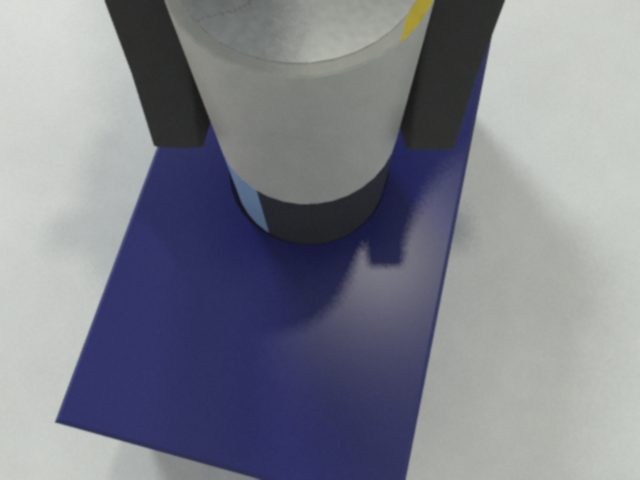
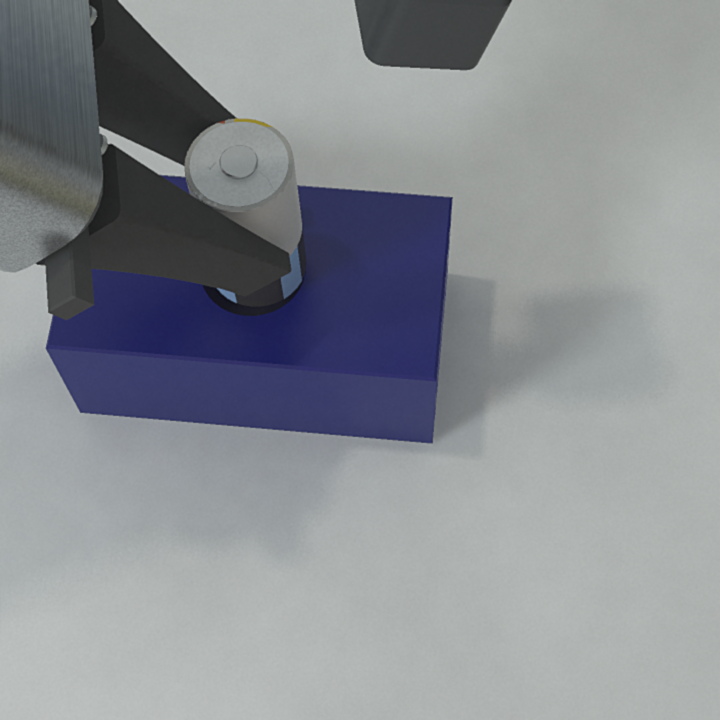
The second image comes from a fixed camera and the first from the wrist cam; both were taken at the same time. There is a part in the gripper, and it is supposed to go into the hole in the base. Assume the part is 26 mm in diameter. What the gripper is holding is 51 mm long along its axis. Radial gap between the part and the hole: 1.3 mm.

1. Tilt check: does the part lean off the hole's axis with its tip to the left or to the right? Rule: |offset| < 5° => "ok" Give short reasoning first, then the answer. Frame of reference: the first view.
Tip at [310, 173]
30 mm back along its center line: [305, 76]
If it were straight, that would be at [305, 76]
The difference has a component of 0.0 px to the right
At about 8.0 px/mm, that's 0.0 / 8.0 = 0.0 mm
Its top leans asin(0.0 / 30) = 0° that way
So: ok
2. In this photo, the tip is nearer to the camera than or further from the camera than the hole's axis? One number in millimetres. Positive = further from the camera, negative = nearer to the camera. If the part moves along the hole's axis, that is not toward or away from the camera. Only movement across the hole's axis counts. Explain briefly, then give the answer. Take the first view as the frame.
The first view: tip at [310, 173], hole at [308, 169]
The second view: tip at [258, 263], hole at [252, 268]
Let g be the gap along the axis, d the offset away from the first view's camera, and s the offset to the right in the first view
s ≈ 0.2 mm
In the first view it looks -0.8 mm out along the axis: 0.41 g + 0.91 d = -0.8
In the second view it looks 1.0 mm out along the axis: 0.48 g + 0.88 s = 1.0
Solving: g = 1.7 mm, d = -1.7 mm
So: -1.7
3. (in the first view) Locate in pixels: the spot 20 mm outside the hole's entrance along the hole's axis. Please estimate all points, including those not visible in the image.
[305, 112]
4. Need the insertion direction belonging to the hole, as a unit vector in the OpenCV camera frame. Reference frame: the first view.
[0.00, 0.29, 0.96]
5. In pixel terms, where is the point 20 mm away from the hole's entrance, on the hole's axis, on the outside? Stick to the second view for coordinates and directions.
[245, 231]
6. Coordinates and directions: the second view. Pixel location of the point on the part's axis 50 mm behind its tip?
[239, 163]
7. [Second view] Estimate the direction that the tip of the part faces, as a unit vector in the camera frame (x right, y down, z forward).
[0.02, 0.41, 0.91]
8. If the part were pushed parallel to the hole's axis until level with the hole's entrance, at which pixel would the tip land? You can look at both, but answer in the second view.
[258, 266]
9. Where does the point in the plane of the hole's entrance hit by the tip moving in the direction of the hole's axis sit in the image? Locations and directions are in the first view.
[310, 177]
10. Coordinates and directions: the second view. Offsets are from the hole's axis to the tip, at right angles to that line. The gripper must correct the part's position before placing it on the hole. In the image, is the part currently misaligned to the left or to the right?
To the right
